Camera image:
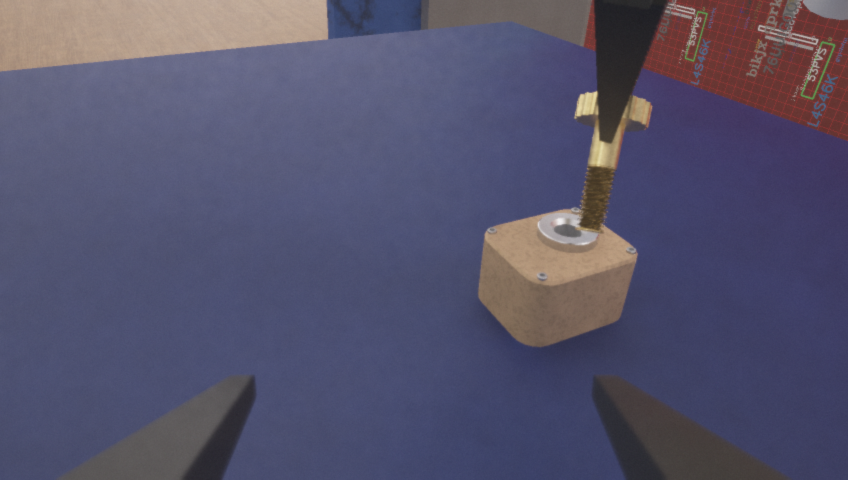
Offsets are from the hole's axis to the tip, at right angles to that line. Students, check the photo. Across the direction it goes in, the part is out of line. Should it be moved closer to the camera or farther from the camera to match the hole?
Farther

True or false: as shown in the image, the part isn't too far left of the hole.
True

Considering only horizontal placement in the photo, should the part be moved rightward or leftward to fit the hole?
It should be moved leftward.

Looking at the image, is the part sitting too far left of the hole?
No

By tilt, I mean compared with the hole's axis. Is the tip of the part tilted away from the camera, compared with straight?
No

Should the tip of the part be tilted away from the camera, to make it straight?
Yes
